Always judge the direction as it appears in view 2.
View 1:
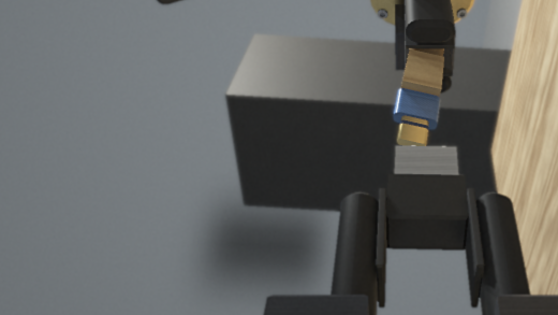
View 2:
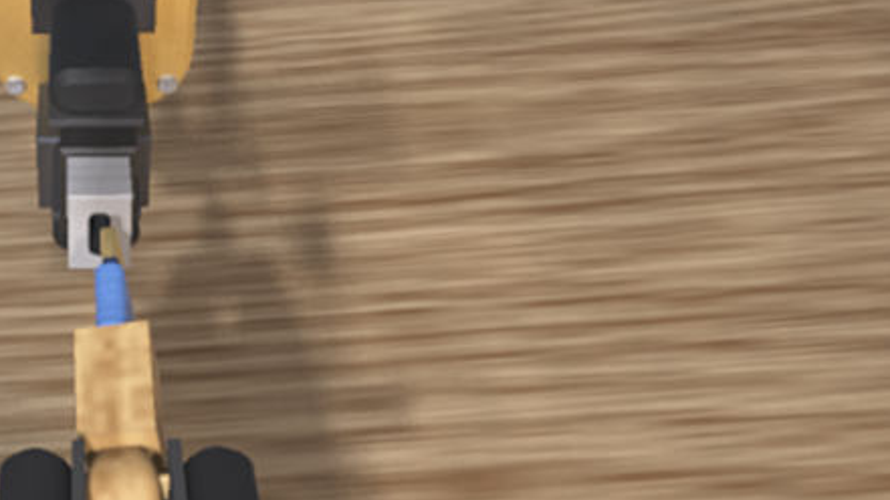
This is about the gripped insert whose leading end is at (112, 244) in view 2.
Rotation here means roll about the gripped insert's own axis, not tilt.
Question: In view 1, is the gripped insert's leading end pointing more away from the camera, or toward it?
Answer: toward
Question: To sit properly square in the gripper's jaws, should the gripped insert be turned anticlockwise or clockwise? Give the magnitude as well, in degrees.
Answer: clockwise, 10°
